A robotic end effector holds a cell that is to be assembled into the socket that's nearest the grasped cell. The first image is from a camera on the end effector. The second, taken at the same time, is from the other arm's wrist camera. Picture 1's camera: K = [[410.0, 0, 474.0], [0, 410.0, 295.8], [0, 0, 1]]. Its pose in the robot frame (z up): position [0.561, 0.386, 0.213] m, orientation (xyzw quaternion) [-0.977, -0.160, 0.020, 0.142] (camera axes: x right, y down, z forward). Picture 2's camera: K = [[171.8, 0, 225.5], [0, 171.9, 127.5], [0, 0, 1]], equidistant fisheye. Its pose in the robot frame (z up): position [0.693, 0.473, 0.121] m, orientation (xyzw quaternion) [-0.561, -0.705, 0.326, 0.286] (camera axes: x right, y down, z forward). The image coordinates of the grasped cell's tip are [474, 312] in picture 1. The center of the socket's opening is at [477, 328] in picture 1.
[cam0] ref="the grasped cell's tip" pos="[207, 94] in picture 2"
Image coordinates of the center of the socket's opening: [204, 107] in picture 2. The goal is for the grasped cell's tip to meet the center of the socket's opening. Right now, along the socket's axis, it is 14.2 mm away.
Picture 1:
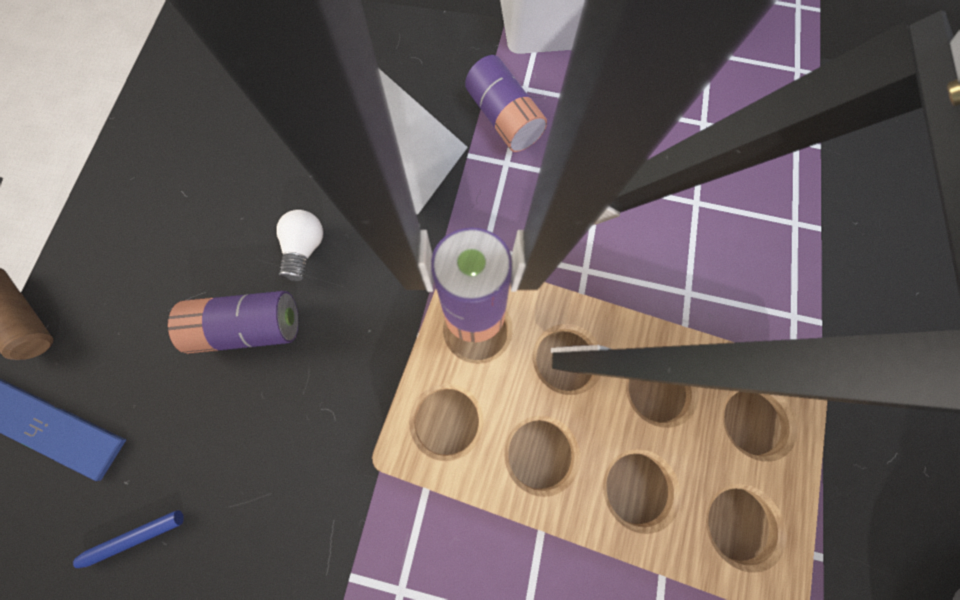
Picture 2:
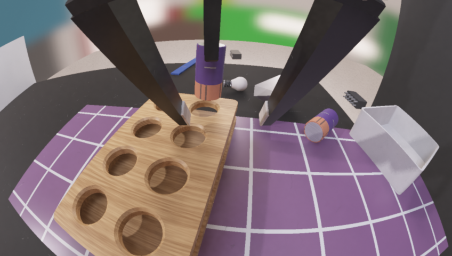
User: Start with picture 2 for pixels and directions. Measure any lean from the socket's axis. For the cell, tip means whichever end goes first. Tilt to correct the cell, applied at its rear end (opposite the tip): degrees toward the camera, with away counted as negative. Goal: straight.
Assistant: 2°
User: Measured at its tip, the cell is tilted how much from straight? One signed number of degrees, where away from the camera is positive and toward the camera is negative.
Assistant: -2°
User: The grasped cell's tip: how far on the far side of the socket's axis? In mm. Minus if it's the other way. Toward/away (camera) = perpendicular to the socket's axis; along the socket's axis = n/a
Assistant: 1.5
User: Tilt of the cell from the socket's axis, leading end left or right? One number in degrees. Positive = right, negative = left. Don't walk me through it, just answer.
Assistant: -4
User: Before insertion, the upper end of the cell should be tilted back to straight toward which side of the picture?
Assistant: Left
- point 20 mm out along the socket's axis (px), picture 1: [478, 318]
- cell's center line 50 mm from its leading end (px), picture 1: [471, 263]
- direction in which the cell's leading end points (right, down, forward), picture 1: [0.02, 0.35, 0.94]
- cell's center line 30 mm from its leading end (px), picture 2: [209, 65]
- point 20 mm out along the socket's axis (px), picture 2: [203, 90]
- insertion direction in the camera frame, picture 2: [-0.04, 0.78, 0.62]
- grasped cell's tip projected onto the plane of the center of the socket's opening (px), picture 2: [208, 107]
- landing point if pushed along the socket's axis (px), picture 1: [474, 320]
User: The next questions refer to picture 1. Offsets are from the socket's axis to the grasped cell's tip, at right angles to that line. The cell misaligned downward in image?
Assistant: No
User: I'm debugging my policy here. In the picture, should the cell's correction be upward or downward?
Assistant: Downward
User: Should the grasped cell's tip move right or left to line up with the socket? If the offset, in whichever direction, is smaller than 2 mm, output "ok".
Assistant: ok
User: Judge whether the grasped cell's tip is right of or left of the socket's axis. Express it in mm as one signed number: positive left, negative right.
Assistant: 1.5
